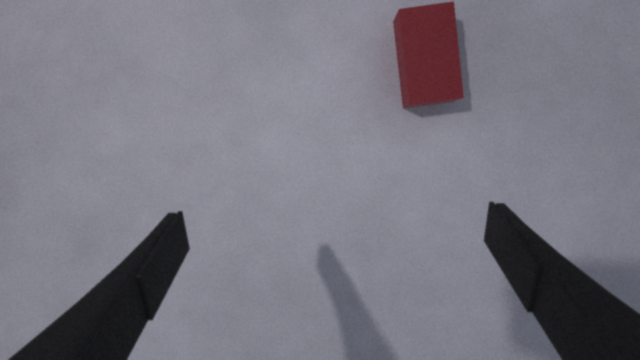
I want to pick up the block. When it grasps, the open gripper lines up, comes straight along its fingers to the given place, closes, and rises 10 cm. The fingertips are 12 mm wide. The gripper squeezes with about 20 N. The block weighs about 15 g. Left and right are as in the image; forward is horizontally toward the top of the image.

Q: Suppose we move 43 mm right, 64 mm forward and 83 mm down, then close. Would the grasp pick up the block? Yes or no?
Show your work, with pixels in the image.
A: Open fingertips: (338, 57) and (520, 49)
Their height above the table: 5 mm
Way in: clear.
The fingers overlap it by 16 mm from their tips.
Width at the pads: 24 mm
Once gripped, the pads press on it head-on.
Weight: about 15 g
Center of mass: (426, 58)
The pads can hold that.
Answer: Yes
